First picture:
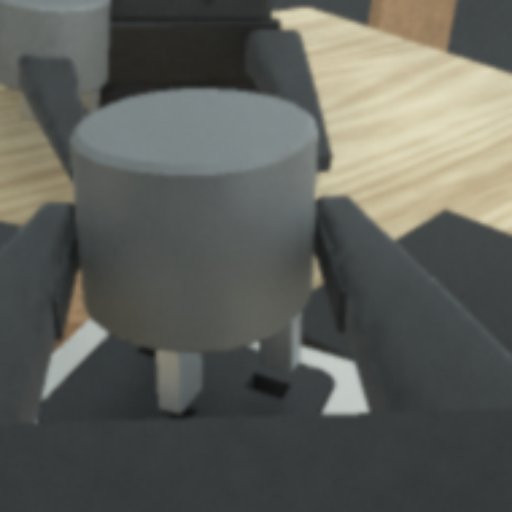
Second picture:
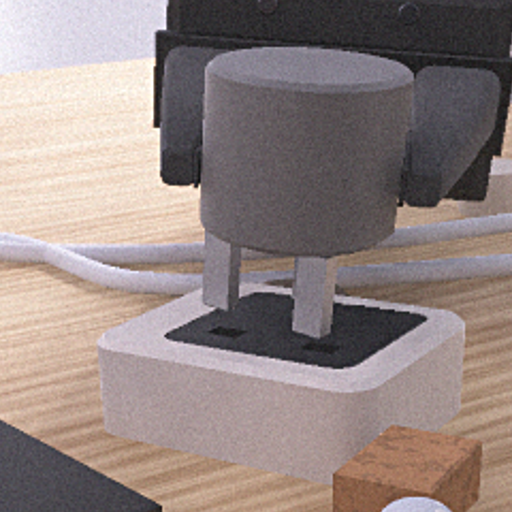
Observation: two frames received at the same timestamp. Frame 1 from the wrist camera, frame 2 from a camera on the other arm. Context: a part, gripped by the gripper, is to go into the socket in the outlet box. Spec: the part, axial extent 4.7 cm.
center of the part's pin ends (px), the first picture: [200, 377]
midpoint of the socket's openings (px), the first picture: [191, 395]
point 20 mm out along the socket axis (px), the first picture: [200, 299]
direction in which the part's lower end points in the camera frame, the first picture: [0.01, 0.92, 0.38]
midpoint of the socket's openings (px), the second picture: [296, 326]
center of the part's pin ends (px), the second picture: [290, 307]
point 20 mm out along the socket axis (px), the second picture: [296, 229]
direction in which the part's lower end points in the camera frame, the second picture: [-0.05, 0.85, 0.53]
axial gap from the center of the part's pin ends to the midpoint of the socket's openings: 4.1 mm
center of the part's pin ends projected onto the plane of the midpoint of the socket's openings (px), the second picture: [290, 326]
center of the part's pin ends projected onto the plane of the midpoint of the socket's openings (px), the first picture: [199, 396]
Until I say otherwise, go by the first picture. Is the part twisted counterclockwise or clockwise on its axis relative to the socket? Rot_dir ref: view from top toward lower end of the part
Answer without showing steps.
clockwise
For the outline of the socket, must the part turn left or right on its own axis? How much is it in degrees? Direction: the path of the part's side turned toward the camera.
3 deg right
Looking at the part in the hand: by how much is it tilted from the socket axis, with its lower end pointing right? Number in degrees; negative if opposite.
6
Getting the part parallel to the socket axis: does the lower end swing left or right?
left
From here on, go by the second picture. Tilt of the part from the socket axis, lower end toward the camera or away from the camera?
away
